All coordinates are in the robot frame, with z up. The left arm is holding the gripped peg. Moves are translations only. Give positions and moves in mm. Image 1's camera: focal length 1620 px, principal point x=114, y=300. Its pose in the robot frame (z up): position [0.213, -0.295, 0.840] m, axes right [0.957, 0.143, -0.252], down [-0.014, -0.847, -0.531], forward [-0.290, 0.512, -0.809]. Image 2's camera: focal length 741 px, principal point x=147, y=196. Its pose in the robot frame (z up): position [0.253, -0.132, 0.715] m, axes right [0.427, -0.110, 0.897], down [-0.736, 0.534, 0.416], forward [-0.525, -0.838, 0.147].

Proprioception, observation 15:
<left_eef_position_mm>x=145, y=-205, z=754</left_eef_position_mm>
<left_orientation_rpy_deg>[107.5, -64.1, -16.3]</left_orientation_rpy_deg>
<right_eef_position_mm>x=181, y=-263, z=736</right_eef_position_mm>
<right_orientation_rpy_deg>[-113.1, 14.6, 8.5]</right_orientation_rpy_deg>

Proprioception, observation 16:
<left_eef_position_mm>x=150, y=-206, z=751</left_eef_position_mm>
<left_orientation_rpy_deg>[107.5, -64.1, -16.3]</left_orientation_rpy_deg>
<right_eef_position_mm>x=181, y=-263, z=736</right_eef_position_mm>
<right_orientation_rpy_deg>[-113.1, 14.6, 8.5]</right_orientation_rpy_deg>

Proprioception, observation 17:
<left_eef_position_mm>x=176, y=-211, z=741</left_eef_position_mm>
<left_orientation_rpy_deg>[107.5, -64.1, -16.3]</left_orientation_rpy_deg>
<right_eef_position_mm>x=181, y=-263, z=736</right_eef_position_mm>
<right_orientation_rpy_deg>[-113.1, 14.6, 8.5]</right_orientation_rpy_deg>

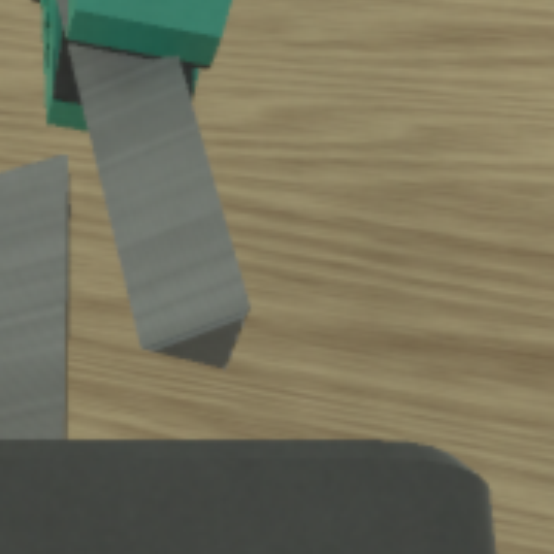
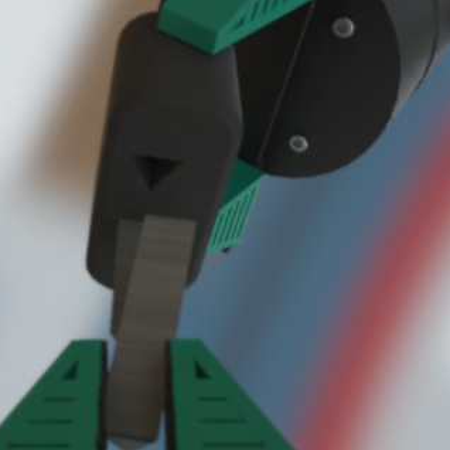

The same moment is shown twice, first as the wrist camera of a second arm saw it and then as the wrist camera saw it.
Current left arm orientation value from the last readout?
[107.5, -64.1, -16.3]
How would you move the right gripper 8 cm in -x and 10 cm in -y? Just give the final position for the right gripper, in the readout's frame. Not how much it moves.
x=101, y=-363, z=736
